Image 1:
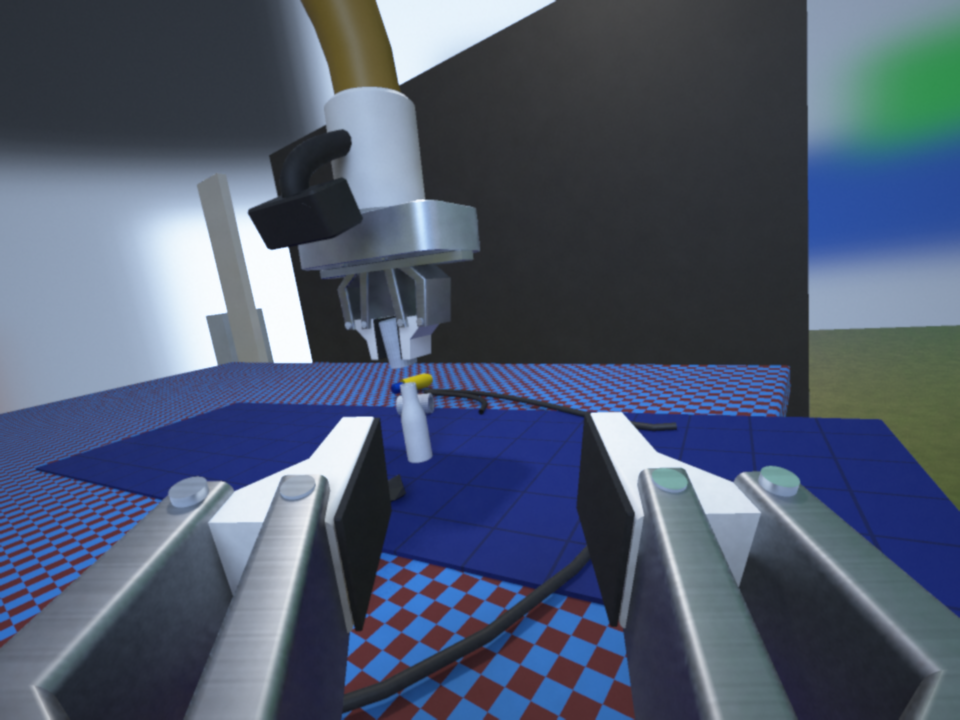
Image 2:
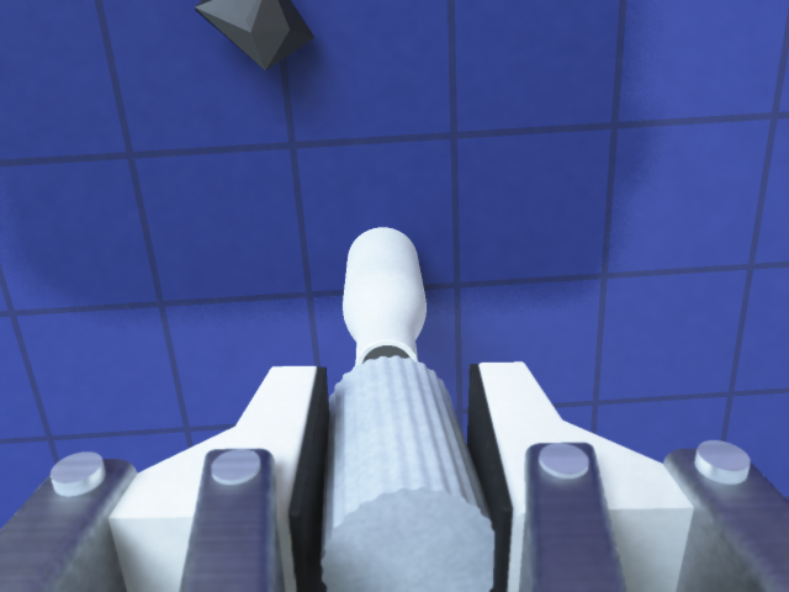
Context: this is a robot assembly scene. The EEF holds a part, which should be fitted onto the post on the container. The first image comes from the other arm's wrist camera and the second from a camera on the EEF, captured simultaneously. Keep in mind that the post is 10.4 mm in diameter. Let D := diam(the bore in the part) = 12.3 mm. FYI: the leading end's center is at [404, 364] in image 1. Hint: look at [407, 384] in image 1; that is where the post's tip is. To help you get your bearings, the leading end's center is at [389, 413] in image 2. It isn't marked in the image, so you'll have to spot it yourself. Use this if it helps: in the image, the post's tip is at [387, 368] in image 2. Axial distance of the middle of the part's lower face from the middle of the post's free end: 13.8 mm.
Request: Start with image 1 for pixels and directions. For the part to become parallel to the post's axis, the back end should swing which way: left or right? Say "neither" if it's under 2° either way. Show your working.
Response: Leading end at [404, 364]
30 mm back along its center line: [392, 320]
If it were straight, that would be at [396, 320]
The difference has a component of 3.8 px left
At about 1.55 px/mm, that's 3.8 / 1.55 = 2.5 mm
Its back end leans asin(2.5 / 30) = 5° that way, so its leading end points right
Answer: Right
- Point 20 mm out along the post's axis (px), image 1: [402, 355]
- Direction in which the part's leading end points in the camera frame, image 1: [0.21, 0.95, 0.21]
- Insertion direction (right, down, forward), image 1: [0.14, 0.97, 0.18]
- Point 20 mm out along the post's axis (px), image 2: [390, 440]
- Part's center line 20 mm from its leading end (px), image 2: [402, 498]
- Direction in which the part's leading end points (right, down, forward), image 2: [-0.08, -0.30, 0.95]
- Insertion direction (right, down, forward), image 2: [-0.03, -0.37, 0.93]
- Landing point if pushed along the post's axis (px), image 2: [387, 366]
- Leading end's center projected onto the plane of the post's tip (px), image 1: [407, 384]
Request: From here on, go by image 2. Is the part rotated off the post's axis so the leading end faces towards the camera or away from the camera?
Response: Away
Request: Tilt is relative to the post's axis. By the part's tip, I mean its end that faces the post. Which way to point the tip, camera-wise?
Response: Toward the camera.
